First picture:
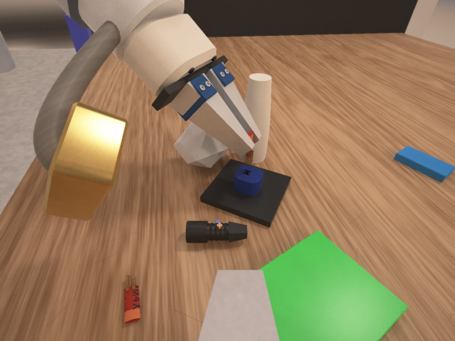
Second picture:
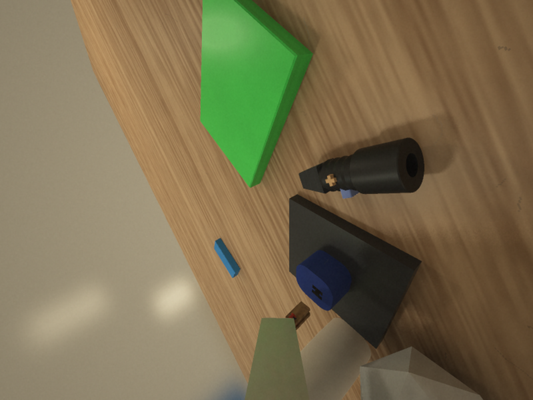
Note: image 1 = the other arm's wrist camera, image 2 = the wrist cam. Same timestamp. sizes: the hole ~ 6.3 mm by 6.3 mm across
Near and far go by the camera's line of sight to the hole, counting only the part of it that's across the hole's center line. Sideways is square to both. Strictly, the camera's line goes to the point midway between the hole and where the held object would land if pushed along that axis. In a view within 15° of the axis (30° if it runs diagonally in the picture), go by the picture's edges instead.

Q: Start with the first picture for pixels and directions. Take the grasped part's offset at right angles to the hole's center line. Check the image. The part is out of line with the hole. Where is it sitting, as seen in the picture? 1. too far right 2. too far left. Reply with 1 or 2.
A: 1
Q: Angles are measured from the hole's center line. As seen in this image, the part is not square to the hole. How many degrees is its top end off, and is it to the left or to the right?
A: 2.5 degrees, to the left
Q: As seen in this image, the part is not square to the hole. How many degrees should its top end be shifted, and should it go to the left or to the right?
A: 2.5 degrees, to the right
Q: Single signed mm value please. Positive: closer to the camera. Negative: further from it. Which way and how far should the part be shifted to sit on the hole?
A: 4.5
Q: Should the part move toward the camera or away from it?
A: toward
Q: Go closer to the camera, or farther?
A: Closer.
